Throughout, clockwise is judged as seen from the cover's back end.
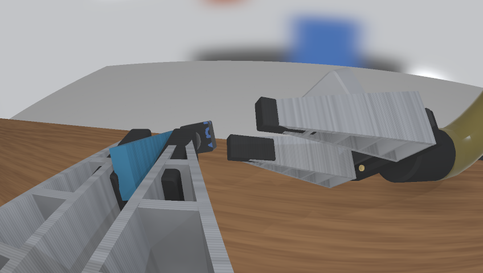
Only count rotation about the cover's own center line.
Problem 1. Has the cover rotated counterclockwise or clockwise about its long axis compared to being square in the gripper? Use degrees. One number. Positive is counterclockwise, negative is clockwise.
11
